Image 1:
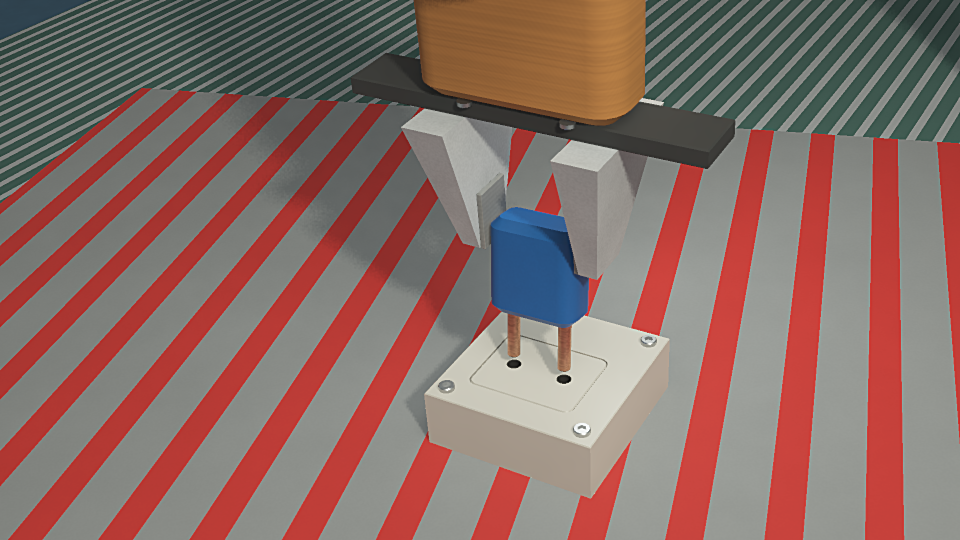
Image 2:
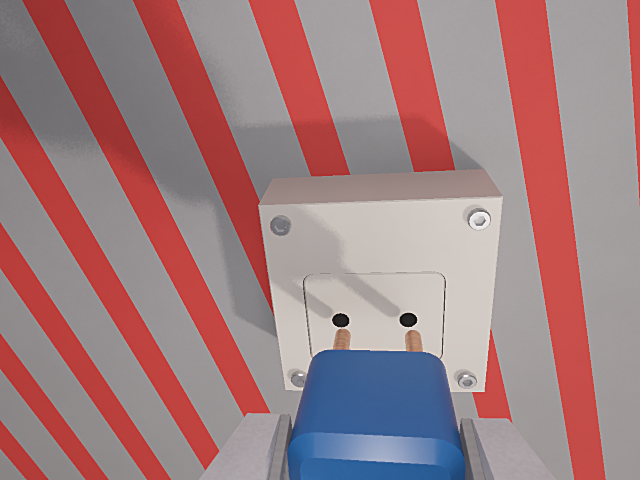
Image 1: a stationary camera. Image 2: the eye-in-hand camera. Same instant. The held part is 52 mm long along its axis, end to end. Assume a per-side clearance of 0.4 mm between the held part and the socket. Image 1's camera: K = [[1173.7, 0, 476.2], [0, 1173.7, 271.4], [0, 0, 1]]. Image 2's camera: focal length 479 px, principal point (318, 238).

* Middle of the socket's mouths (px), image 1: (538, 371)
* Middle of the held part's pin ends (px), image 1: (538, 362)
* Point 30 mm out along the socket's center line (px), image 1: (535, 298)
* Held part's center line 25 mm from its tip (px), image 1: (539, 294)
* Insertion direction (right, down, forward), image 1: [0.06, 0.84, 0.54]
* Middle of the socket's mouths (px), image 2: (374, 320)
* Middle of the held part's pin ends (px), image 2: (377, 335)
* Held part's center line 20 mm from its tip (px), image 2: (376, 378)
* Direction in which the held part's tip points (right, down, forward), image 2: [0.13, -0.32, 0.94]
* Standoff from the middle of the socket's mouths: 5.2 mm
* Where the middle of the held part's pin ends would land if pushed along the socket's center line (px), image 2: (377, 323)
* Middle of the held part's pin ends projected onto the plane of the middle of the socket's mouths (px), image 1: (539, 374)

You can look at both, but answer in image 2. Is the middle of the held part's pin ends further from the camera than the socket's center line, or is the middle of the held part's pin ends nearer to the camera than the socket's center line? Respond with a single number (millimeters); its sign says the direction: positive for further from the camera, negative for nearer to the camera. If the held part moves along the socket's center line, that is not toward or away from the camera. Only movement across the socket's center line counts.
1.3

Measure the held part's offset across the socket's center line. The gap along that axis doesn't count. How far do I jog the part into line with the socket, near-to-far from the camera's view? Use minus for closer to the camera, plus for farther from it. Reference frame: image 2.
-1.3 mm

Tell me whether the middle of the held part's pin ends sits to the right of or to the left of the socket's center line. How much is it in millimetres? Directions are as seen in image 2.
0.9 mm right

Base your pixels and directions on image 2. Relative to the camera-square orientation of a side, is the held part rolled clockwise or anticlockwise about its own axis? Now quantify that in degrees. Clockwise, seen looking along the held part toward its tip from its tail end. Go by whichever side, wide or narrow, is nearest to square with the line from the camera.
2° anticlockwise

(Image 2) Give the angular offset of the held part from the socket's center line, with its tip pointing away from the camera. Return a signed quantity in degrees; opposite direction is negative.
8

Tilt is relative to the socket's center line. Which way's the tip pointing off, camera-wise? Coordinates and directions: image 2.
Away from the camera.

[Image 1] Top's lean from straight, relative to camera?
8° away from the camera.

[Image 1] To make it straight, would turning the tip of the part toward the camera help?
No

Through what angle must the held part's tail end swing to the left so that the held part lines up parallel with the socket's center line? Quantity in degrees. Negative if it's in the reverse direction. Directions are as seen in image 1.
3
